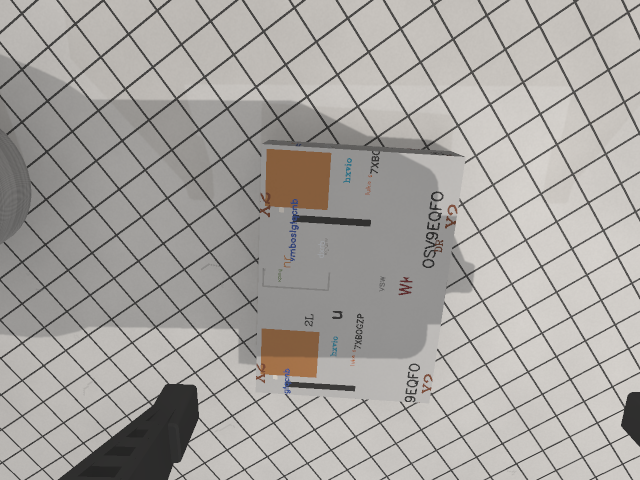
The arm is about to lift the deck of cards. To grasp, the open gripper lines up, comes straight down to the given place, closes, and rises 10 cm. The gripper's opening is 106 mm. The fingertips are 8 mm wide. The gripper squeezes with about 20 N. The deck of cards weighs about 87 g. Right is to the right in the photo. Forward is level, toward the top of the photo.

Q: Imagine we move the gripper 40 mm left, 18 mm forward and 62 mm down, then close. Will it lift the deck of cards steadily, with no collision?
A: No
